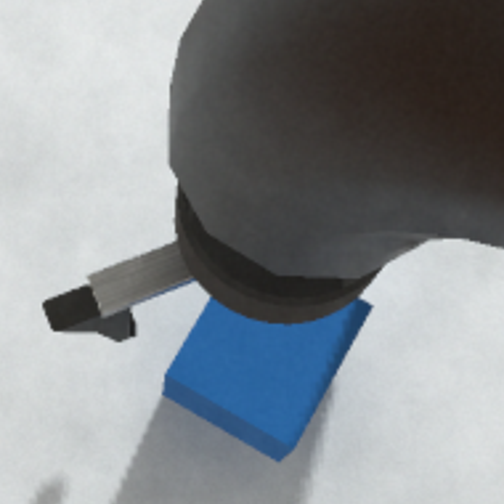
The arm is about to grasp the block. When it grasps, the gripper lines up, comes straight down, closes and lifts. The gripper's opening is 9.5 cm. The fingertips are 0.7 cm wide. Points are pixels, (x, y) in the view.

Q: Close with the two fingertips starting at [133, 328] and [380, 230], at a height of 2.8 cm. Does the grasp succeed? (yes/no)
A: no
